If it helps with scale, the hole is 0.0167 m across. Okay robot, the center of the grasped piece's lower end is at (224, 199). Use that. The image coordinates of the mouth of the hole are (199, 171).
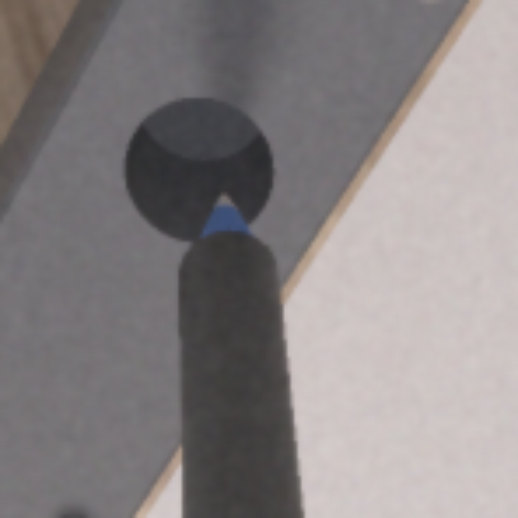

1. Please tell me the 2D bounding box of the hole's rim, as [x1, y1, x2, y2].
[124, 97, 273, 242]
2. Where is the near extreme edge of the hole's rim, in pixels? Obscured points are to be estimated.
(201, 97)
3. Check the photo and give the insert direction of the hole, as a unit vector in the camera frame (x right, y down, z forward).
[-0.01, -0.60, 0.80]
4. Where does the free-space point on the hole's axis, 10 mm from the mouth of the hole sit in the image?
(197, 206)
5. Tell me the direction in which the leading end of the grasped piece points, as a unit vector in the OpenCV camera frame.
[-0.05, -0.63, 0.77]
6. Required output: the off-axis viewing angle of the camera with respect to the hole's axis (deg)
21
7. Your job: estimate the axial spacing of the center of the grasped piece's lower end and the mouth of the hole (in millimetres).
2.9
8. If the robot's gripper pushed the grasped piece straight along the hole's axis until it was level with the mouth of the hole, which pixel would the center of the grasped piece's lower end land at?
(224, 189)
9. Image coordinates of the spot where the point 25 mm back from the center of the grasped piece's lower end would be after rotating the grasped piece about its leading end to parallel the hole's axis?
(222, 293)
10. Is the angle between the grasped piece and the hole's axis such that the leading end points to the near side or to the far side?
near side
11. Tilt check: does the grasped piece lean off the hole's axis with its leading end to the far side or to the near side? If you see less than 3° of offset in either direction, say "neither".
neither
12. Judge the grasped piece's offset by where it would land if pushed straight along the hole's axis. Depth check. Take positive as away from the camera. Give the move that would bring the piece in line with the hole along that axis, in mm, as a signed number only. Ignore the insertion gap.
-1.9
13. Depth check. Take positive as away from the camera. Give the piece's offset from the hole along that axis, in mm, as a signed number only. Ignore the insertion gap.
+1.9
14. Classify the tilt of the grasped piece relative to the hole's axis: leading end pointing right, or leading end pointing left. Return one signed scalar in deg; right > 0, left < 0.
-2
